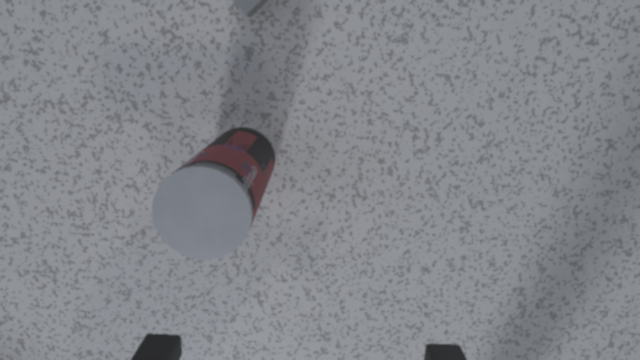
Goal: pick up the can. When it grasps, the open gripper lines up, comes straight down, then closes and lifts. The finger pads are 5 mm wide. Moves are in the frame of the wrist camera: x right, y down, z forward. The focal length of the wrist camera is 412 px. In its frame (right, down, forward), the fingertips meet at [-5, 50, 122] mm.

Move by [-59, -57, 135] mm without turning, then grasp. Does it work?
Yes.
